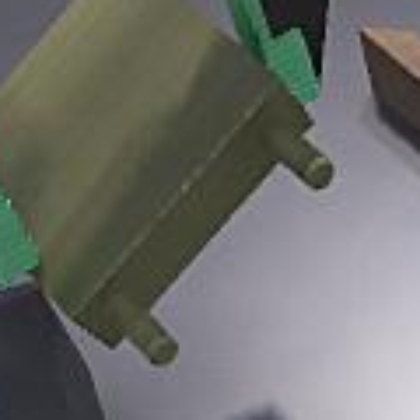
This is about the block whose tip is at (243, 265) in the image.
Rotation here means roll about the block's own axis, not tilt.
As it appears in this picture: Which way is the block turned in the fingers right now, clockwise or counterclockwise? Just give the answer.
counterclockwise
